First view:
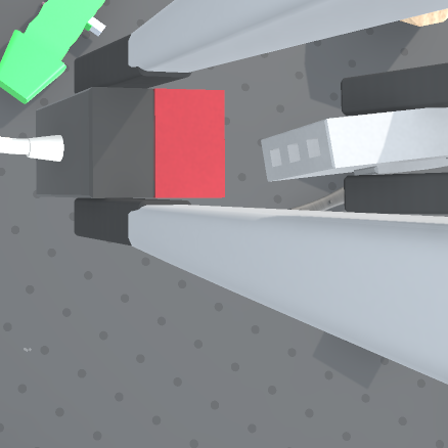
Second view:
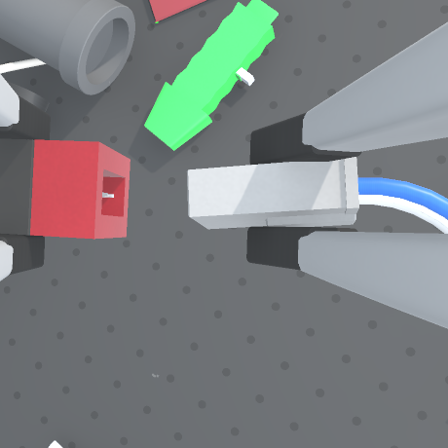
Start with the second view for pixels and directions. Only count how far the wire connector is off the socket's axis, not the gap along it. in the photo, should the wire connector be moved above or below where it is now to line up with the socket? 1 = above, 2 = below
1
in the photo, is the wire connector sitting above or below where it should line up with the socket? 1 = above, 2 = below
2
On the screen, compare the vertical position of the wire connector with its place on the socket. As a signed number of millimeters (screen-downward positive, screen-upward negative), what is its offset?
+0.7 mm
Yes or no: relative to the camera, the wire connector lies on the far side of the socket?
No
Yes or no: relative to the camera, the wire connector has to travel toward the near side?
No
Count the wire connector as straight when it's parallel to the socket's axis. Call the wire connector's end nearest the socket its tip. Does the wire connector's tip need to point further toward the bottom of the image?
No
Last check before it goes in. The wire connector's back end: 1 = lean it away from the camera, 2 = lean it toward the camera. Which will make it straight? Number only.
1
